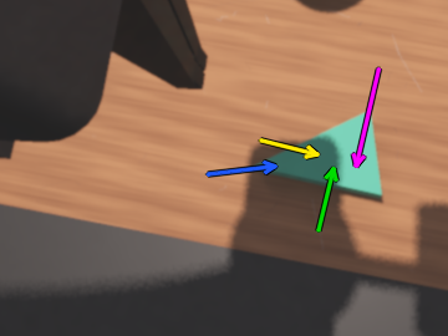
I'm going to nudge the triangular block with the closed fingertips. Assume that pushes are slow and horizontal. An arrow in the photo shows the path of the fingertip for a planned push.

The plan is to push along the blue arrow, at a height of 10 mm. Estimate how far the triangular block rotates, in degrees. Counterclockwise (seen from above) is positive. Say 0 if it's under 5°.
0
